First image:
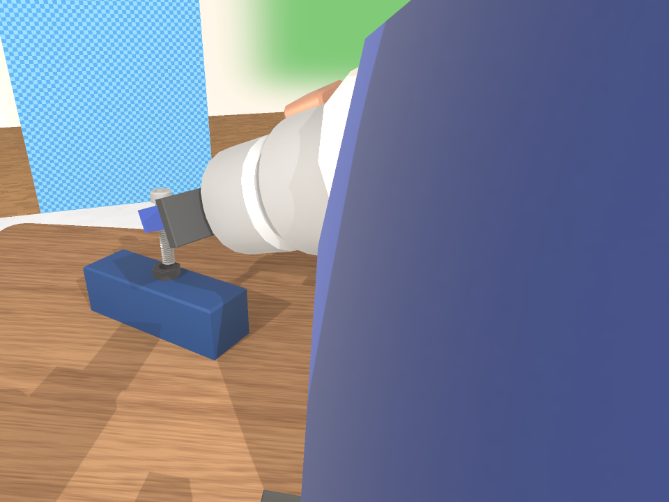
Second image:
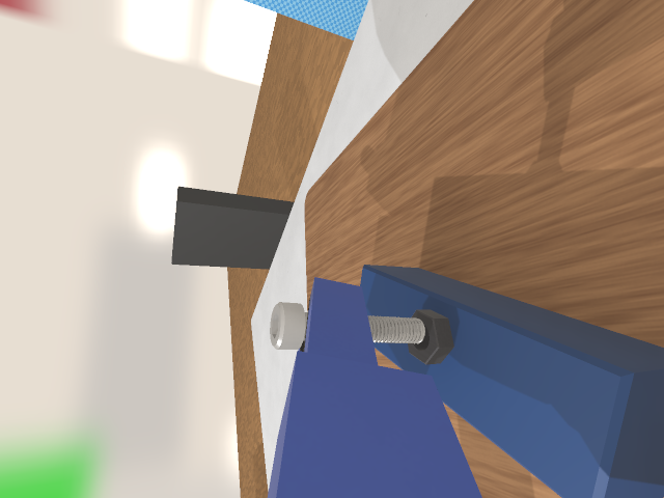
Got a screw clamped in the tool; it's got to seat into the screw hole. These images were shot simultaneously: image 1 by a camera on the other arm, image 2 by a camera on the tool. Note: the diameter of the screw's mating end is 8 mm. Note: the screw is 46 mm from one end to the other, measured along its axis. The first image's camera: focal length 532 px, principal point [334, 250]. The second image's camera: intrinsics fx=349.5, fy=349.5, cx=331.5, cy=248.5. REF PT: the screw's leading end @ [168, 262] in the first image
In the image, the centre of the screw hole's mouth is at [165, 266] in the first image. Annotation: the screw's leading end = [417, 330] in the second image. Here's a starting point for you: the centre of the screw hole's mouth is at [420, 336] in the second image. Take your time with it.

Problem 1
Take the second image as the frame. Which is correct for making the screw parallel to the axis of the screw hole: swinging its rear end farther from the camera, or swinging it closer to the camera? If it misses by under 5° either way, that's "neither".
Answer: neither

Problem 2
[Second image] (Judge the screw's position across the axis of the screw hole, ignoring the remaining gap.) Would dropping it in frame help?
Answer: Yes

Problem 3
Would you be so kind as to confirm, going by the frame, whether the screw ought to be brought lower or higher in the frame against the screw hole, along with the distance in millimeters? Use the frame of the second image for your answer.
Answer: Lower, 1.8 mm
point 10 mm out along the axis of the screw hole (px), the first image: [164, 251]
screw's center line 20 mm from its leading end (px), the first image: [165, 232]
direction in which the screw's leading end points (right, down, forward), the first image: [-0.01, 0.93, 0.37]
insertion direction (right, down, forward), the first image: [-0.02, 0.90, 0.43]
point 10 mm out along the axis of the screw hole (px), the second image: [394, 337]
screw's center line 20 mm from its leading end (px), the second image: [362, 328]
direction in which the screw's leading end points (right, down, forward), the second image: [0.91, 0.12, 0.39]
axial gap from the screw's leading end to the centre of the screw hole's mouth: 1.8 mm
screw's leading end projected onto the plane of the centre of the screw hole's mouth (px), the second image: [422, 330]
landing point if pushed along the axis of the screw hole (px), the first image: [169, 264]
